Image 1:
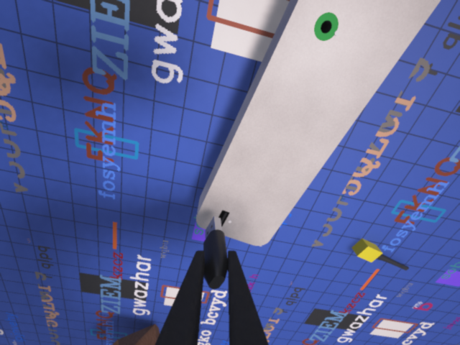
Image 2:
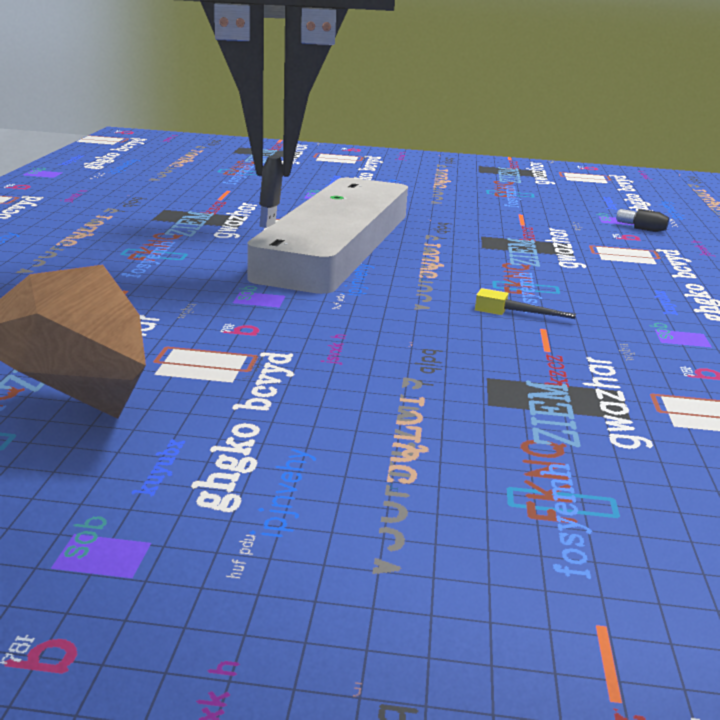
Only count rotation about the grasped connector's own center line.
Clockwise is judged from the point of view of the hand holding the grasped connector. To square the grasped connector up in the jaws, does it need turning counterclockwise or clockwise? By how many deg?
Counterclockwise, 28 degrees
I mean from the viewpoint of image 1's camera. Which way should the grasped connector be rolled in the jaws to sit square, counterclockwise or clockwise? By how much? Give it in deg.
Counterclockwise, 28 degrees
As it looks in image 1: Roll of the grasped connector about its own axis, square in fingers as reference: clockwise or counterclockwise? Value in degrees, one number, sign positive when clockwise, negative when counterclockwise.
28
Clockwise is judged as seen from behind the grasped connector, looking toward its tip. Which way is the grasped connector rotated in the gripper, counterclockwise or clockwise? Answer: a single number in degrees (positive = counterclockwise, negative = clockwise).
-28
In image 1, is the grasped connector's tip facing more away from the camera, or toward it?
Away
